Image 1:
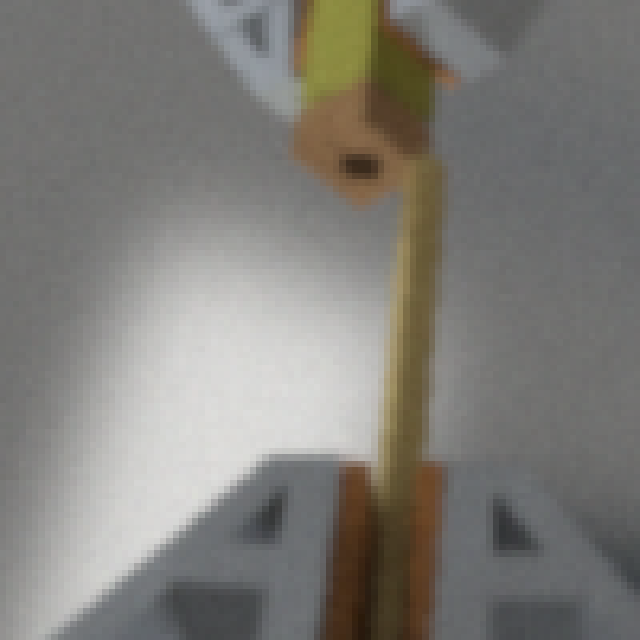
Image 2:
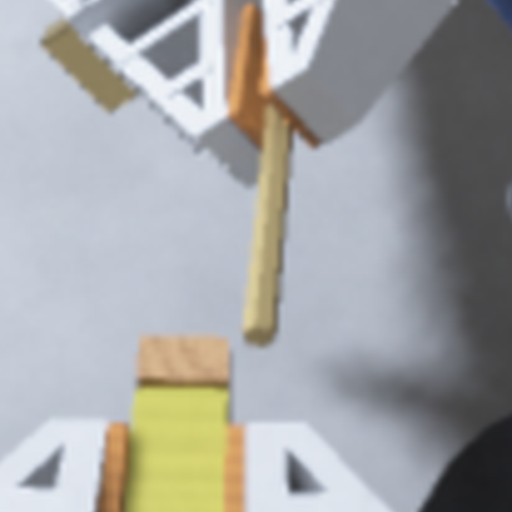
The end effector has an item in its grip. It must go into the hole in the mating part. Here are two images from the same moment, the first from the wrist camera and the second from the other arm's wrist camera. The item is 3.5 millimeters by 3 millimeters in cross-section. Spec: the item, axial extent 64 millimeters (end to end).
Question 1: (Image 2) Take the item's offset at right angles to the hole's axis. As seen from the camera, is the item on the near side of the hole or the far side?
near

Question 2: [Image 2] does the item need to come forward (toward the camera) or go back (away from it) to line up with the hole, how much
back, 1.3 mm

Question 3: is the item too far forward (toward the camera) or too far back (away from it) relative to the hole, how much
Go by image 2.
too far forward, 1.3 mm

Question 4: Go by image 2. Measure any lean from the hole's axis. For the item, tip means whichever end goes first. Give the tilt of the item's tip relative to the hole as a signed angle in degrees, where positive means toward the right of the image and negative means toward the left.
-4°

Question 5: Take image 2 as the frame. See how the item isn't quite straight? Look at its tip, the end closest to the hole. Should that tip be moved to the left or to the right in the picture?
Right

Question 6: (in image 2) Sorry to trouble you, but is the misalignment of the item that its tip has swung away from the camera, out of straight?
No

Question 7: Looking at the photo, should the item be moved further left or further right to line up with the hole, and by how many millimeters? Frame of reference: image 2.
Further left, 6.9 mm

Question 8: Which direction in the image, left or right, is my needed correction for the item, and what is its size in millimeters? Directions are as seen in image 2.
Left, 6.9 mm

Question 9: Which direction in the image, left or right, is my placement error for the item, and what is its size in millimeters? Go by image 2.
Right, 6.9 mm
